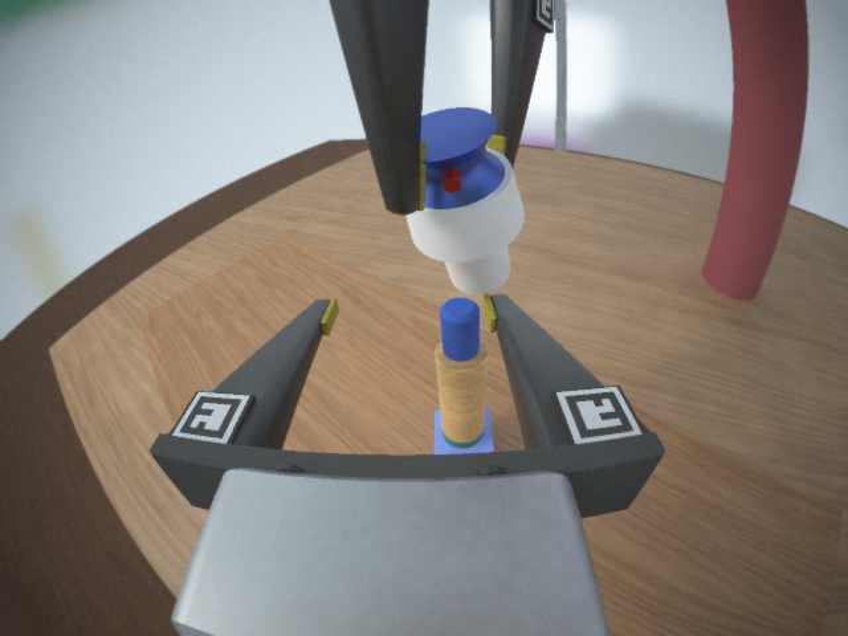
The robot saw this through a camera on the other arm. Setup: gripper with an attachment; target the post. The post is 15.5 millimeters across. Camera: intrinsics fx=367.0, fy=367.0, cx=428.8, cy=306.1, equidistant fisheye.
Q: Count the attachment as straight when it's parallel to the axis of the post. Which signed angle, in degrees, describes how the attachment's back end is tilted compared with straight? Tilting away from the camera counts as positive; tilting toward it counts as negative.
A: -18°
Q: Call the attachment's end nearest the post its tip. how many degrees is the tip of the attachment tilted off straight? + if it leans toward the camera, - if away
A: -18°
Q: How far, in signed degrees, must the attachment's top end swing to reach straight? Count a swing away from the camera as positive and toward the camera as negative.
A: +18°
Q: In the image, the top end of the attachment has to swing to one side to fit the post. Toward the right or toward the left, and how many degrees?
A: Toward the right, 10°
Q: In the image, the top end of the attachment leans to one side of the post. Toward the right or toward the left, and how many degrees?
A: Toward the left, 10°
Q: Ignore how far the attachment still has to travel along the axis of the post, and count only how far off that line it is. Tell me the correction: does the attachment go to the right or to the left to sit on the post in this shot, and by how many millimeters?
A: To the left, 7.7 millimeters
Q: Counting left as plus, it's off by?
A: -7.7 mm
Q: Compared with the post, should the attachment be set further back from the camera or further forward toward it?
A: Further back
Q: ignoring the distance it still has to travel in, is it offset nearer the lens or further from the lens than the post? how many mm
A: nearer the lens, 4.2 mm
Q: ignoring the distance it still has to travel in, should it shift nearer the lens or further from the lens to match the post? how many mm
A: further from the lens, 4.2 mm
